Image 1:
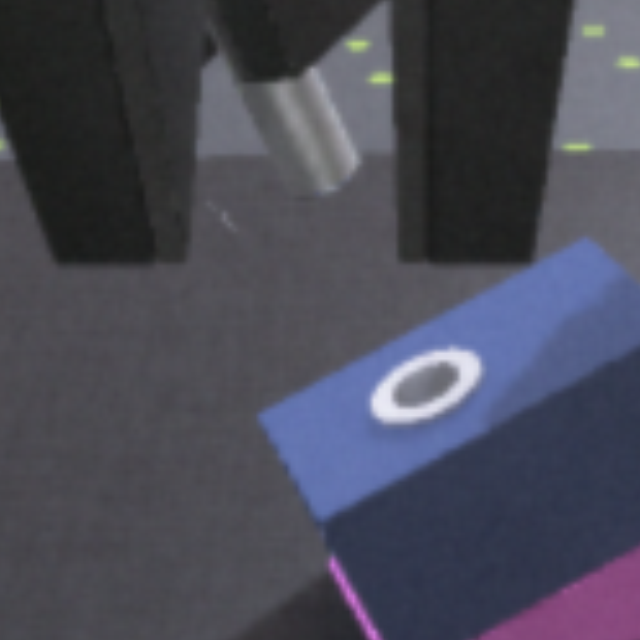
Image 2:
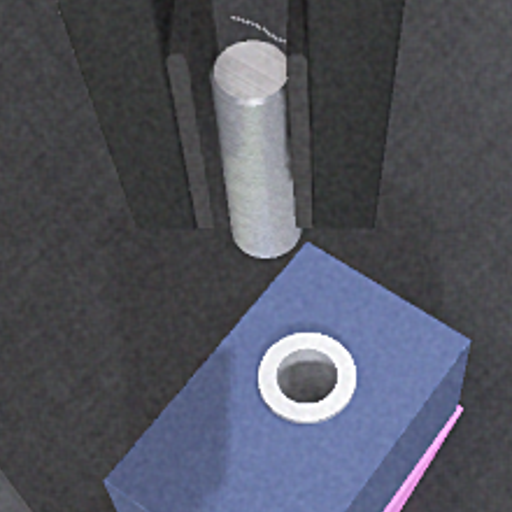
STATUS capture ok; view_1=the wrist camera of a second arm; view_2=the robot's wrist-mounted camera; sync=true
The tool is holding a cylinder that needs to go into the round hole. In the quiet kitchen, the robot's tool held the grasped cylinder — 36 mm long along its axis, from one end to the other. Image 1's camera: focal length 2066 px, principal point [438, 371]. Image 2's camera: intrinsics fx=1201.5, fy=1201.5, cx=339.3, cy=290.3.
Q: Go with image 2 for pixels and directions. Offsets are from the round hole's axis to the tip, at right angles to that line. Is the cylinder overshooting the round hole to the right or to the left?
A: left

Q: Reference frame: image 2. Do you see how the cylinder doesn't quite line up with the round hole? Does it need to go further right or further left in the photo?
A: It needs to go further right.

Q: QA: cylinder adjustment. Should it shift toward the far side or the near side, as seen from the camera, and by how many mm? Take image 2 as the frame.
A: Near side, 5 mm

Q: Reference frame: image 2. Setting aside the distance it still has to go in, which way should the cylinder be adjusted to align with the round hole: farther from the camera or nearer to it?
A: Nearer
